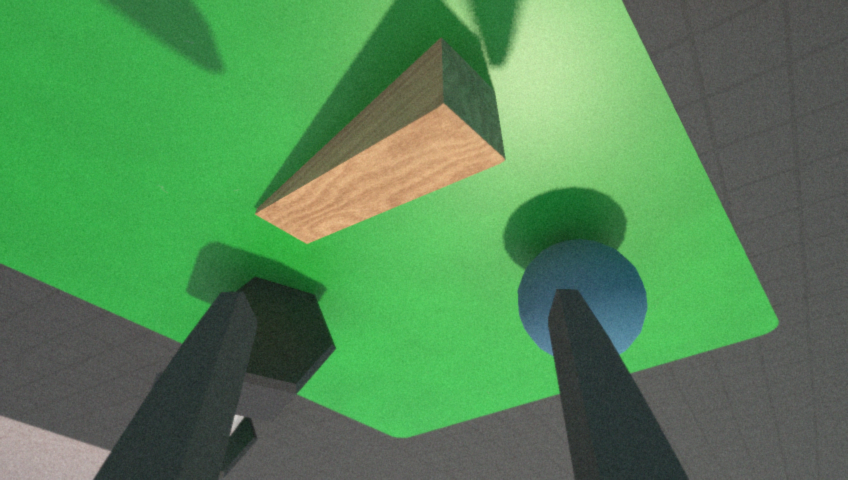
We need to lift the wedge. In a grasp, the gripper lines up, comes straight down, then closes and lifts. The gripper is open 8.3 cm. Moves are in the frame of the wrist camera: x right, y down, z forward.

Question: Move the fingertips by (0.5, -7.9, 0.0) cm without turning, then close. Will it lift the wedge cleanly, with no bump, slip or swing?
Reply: No

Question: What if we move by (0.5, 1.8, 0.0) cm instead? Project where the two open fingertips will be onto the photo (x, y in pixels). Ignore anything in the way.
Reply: (267, 371) and (570, 370)

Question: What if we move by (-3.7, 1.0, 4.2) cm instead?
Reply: (189, 317) and (419, 315)

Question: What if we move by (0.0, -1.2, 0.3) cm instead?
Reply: (253, 262) and (549, 260)

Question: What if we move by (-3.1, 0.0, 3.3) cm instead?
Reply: (191, 292) and (434, 291)

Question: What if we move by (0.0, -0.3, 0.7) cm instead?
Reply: (258, 293) and (545, 291)

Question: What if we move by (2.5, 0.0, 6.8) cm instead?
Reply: (367, 283) and (569, 282)

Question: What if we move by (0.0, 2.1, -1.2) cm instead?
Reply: (233, 395) and (564, 394)

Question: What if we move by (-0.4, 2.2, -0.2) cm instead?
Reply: (231, 387) and (538, 386)
